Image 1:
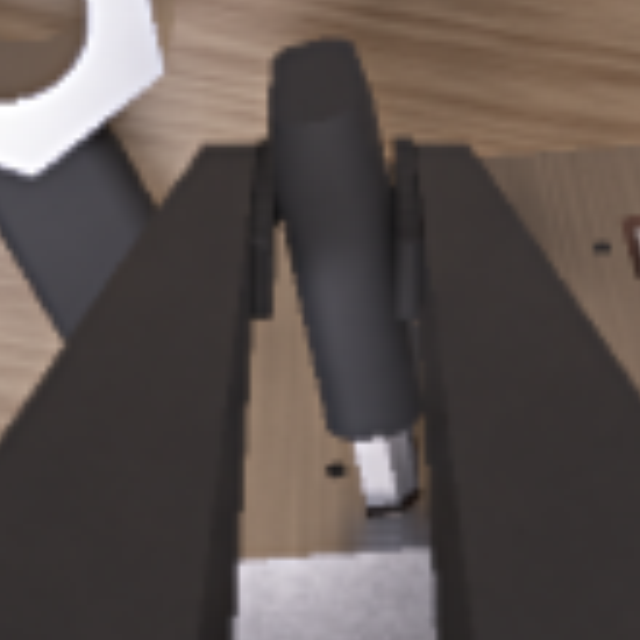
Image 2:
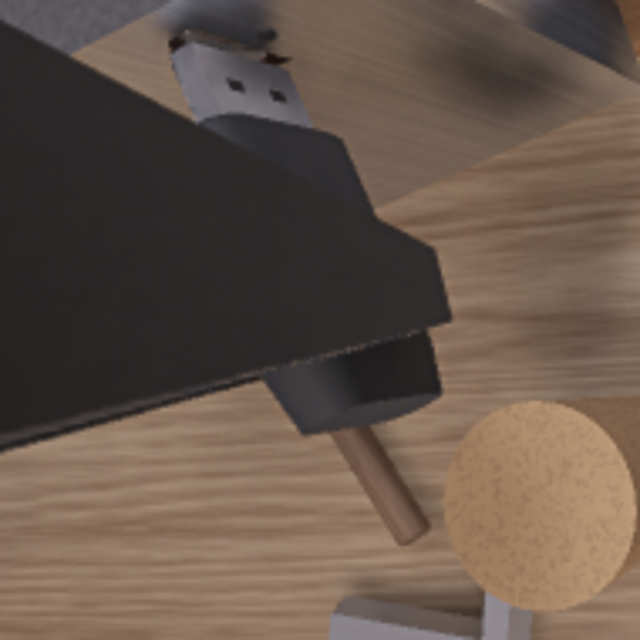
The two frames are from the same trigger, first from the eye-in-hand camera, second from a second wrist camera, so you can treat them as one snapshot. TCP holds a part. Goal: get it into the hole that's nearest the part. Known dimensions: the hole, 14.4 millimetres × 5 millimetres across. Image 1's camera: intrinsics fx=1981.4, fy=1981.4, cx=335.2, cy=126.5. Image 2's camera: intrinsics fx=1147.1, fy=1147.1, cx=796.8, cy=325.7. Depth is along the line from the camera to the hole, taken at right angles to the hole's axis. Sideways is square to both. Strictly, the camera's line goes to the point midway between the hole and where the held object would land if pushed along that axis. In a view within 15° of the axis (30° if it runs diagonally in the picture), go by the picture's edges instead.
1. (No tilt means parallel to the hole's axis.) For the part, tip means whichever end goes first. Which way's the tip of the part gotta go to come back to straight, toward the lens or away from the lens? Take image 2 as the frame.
Toward
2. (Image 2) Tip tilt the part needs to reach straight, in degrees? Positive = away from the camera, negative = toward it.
-3°
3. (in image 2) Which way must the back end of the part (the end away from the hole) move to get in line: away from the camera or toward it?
Away from the camera
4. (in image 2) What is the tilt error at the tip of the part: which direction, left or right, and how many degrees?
Left, 5°
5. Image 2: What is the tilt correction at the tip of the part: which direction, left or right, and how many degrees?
Right, 5°
